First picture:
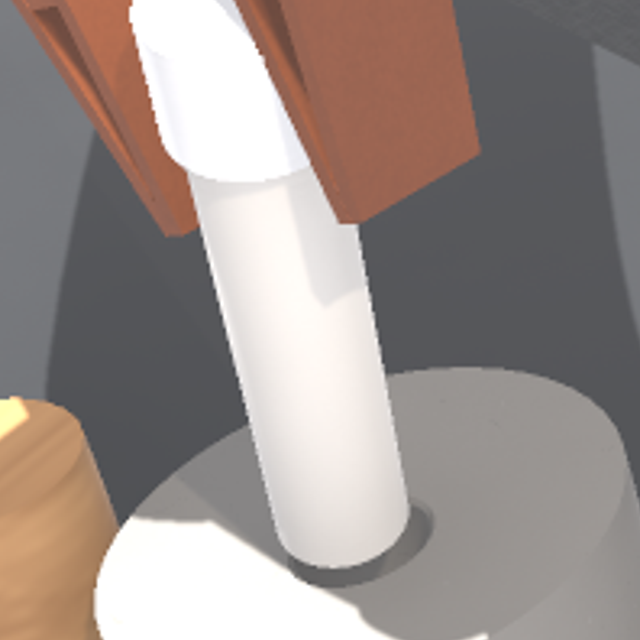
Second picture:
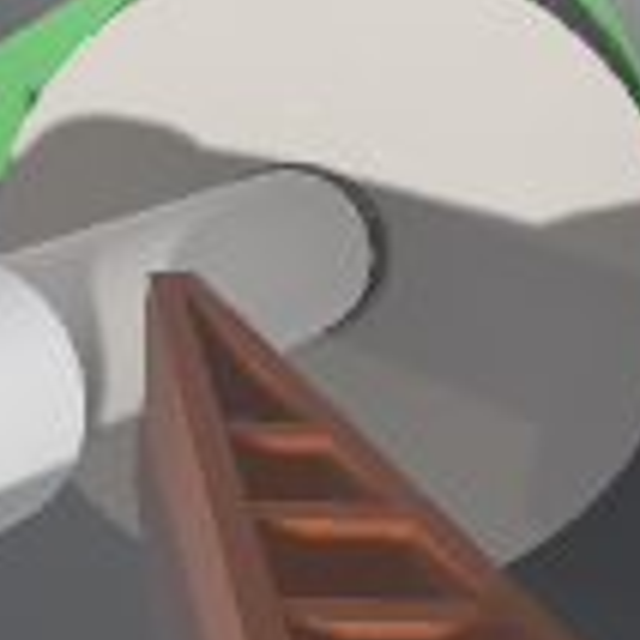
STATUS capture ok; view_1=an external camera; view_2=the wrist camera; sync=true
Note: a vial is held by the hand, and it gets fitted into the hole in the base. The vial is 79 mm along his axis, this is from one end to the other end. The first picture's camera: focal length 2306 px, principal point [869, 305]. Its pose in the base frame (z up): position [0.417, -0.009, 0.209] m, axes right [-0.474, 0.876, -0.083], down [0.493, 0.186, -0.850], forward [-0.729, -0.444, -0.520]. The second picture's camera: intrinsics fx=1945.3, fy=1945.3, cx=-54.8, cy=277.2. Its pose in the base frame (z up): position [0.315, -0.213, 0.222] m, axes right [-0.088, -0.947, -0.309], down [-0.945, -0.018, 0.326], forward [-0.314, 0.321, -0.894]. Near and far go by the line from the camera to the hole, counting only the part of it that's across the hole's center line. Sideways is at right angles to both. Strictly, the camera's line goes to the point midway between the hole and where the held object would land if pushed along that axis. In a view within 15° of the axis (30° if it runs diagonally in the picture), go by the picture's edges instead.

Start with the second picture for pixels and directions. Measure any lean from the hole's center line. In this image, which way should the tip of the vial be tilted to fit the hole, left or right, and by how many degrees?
Left, 17 degrees
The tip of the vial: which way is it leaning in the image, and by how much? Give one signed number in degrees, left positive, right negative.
-17°
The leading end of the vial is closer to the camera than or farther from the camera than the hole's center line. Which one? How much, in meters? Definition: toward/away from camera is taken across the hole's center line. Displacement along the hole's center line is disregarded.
Closer, 0.001 m
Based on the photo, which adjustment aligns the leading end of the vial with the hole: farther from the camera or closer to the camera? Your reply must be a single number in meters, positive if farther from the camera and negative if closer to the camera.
0.001
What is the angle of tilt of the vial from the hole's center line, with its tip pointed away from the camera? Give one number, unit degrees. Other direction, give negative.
2
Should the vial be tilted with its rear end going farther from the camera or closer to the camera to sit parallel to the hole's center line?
Farther
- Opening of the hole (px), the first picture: [361, 539]
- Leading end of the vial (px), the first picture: [343, 521]
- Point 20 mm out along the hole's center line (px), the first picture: [313, 406]
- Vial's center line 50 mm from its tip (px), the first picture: [278, 219]
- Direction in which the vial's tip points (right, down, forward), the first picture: [-0.02, 0.71, 0.71]
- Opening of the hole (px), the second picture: [295, 254]
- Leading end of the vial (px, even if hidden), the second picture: [293, 251]
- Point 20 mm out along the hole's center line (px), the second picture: [278, 317]
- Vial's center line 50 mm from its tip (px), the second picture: [53, 352]
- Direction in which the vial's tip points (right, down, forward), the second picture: [0.50, -0.16, 0.85]
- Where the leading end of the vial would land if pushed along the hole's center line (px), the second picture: [296, 240]
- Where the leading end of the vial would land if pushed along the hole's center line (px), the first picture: [353, 546]
